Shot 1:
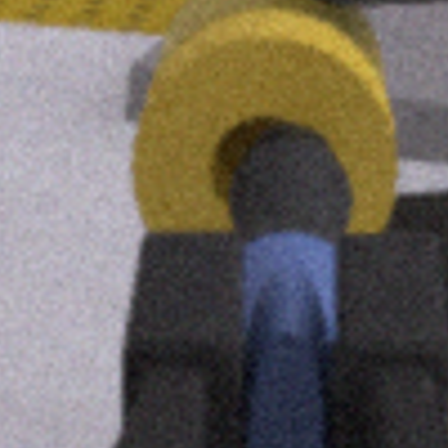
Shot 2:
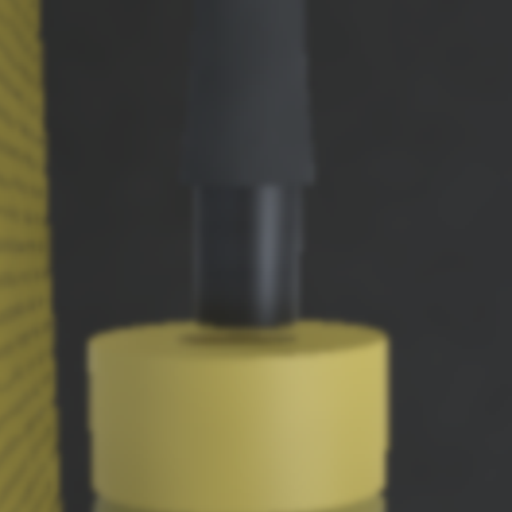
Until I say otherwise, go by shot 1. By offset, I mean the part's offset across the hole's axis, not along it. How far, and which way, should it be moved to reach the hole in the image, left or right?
2.3 mm left
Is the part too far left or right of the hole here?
right
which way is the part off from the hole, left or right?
right
